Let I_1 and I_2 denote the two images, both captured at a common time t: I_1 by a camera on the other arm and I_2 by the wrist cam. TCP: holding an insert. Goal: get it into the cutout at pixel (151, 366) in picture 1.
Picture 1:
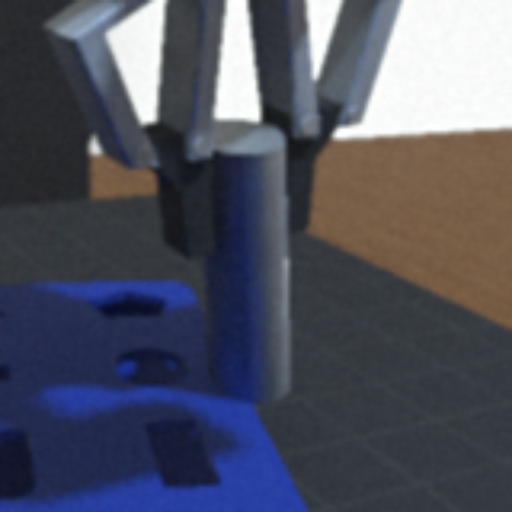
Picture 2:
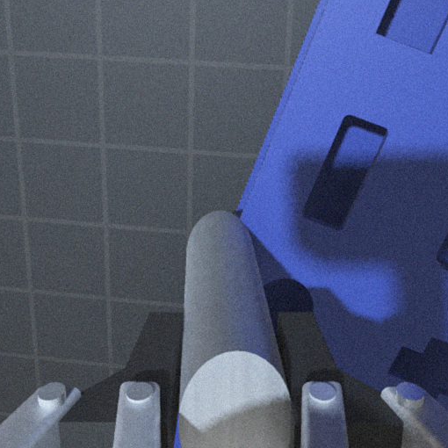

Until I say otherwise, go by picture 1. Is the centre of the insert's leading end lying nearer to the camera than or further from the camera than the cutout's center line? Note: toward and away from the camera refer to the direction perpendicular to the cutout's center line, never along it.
Nearer
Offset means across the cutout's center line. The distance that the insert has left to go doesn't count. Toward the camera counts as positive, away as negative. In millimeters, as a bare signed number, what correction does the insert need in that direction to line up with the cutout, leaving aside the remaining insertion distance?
-9.9
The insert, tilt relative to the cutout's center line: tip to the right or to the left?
Right
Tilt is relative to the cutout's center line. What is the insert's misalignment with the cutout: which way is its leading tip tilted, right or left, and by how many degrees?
Right, 5 degrees
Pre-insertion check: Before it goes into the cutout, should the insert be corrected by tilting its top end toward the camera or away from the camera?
Its top end should be tilted 10° away from the camera.
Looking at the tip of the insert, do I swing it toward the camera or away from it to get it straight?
Toward
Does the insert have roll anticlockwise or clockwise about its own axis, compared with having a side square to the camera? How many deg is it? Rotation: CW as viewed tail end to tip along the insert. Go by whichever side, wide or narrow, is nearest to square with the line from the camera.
31° anticlockwise
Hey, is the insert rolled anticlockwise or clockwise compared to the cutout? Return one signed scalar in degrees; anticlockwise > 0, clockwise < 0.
20
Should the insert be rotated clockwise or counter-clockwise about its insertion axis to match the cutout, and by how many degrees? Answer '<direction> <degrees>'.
clockwise 20
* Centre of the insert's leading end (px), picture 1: (248, 376)
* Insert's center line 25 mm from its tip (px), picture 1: (245, 296)
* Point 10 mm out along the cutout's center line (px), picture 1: (152, 333)
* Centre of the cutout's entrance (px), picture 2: (278, 316)
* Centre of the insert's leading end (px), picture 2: (220, 254)
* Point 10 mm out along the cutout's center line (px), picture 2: (277, 337)
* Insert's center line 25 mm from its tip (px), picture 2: (223, 295)
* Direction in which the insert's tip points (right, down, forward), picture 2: [-0.06, -0.19, 0.98]
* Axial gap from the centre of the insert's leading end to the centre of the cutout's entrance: 2.4 mm
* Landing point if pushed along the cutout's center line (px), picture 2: (220, 250)
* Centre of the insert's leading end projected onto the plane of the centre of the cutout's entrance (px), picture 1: (247, 384)
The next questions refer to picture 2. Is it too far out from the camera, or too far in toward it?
Too far in toward the camera, 20.4 mm.
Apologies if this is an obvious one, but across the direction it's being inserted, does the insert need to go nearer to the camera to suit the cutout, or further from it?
further
